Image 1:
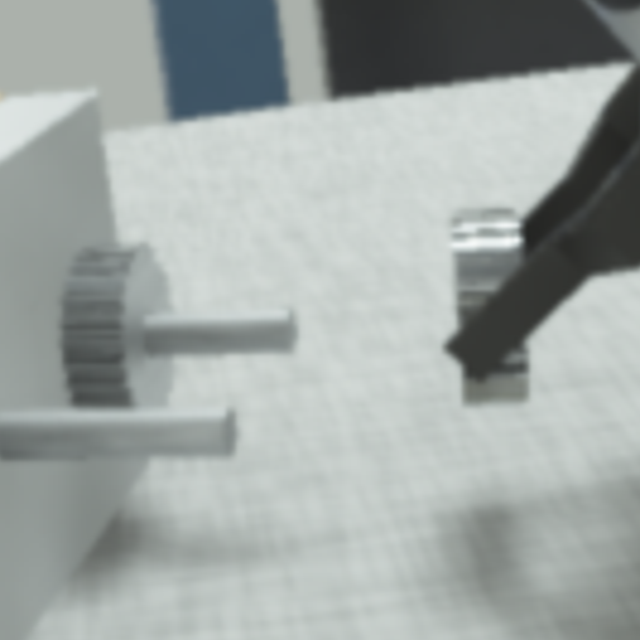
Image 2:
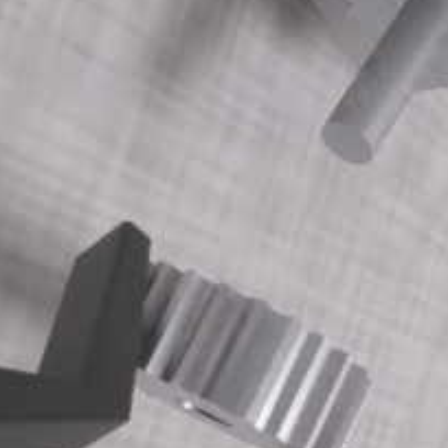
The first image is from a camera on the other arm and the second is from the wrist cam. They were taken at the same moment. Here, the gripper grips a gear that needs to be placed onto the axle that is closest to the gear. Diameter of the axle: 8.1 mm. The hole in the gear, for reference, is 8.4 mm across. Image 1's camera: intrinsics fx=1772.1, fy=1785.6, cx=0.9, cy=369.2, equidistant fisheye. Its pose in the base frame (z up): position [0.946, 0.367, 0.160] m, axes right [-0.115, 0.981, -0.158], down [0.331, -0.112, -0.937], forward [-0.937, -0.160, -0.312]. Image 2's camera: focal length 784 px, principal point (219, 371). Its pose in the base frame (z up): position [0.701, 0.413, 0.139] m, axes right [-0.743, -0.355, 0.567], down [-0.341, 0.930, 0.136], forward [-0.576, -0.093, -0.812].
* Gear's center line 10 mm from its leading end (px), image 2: (208, 399)
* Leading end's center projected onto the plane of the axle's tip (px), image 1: (291, 315)
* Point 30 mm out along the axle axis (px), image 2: (231, 321)
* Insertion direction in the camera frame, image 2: [0.53, -0.82, 0.23]
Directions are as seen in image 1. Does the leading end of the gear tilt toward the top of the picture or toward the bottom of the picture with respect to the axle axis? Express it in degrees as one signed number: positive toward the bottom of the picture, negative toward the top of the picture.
2
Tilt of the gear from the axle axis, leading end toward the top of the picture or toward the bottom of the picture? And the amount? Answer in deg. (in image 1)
Down, 2 degrees
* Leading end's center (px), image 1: (456, 309)
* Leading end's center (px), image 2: (243, 327)
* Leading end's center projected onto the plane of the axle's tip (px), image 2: (362, 143)
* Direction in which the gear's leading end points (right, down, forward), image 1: [-0.97, 0.06, 0.25]
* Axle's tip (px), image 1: (292, 330)
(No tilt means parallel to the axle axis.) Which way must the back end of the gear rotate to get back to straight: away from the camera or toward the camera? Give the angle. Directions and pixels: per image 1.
Toward the camera, 8°
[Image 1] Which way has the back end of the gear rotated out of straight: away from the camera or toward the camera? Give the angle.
Away from the camera, 8°
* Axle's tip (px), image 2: (346, 144)
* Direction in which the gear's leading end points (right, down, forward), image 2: [0.44, -0.89, 0.13]
